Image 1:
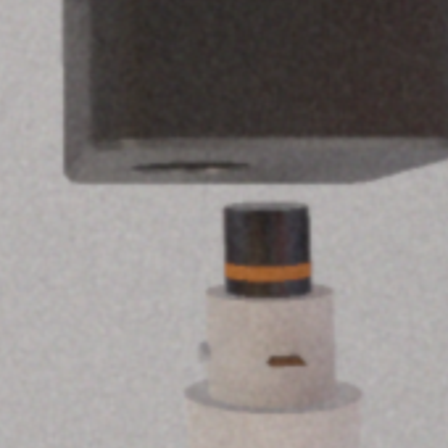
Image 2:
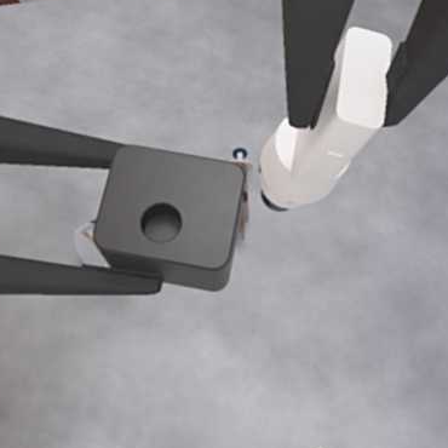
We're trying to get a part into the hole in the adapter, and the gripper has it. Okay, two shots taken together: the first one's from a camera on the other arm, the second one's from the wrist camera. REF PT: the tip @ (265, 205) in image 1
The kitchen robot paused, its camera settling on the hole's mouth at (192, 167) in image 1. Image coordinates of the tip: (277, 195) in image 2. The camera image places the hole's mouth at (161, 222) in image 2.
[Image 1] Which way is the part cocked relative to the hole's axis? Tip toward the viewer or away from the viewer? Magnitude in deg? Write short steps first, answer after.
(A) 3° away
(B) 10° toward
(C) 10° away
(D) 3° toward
If it were straight, the part would be seen about 86° from end-on
It's seen about 96° from end-on
Its tail end leans 96 - 86 = 10° away from the viewer, so its tip points toward the viewer
Answer: B
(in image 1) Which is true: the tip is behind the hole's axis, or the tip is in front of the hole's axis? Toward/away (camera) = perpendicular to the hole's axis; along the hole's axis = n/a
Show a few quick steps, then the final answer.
Image 1: tip at (265, 205), hole at (192, 167)
Image 2: tip at (277, 195), hole at (161, 222)
Let g be the gap along the axis, d the offset away from image 1's camera, and s the offset to the right in image 1
s ≈ 7.6 mm
In image 1 it looks 4.6 mm out along the axis: 1.0 g + 0.09 d = 4.6
In image 2 it looks 34.4 mm across the axis (right is positive): 0.96 d + 0.27 s = 34.4
Solving: g = 1.6 mm, d = 33.7 mm
Answer: behind
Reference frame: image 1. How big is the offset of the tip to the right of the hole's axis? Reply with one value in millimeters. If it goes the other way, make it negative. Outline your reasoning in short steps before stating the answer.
Tip at (265, 205), hole at (192, 167)
Gap along the axis ≈ 1.6 mm
Pushed straight in, it lands at (265, 192)
Its miss has a component of 71.7 px to the right
Scale that way ≈ 9.45 px/mm
Offset = 71.7 / 9.45 = 7.6 mm
Answer: +7.6
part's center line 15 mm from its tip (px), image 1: (269, 331)
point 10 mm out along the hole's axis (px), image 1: (194, 271)
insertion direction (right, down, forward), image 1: [0.00, -0.99, 0.13]
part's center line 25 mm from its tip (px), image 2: (302, 161)
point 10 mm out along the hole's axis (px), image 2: (158, 211)
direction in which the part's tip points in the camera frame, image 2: [-0.18, 0.35, 0.92]
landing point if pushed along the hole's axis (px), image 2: (277, 197)
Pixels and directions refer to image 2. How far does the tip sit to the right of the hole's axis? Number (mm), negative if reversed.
+33.6
